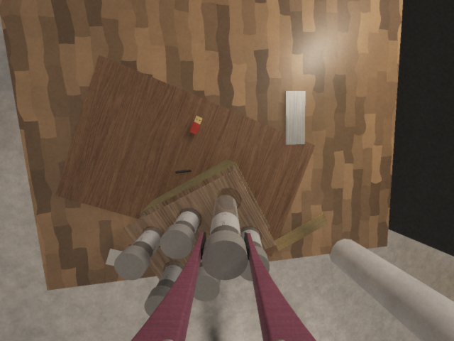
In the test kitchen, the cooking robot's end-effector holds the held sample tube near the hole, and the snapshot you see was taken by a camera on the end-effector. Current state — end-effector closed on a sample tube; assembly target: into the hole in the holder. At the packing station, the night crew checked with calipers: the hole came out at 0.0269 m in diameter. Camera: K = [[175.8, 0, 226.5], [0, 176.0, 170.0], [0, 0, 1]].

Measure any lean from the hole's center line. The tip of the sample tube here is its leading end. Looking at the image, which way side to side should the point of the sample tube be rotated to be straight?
Right
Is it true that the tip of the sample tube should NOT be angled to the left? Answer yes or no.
yes
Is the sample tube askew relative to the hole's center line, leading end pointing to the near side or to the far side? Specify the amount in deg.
Near side, 1.0 degrees
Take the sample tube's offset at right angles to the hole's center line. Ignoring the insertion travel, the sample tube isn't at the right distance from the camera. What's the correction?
Bring it closer to the camera.
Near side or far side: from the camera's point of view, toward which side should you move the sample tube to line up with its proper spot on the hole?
Near side
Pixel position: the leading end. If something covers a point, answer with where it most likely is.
(225, 204)
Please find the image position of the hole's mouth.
(228, 200)
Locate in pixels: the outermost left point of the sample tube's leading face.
(215, 203)
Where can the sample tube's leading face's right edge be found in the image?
(235, 205)
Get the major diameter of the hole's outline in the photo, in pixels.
23 px
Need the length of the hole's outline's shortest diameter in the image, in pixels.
21 px
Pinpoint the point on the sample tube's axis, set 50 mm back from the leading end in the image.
(225, 228)
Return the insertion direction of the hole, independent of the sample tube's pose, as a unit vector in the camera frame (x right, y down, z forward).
[0.04, -0.20, 0.98]
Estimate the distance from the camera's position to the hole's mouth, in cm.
20.9 cm
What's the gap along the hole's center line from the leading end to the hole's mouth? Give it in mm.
Unclear from this far: about 0 to 18 mm. A closer look would help.
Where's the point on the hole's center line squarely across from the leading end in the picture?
(228, 201)
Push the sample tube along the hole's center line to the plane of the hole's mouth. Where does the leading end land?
(225, 203)
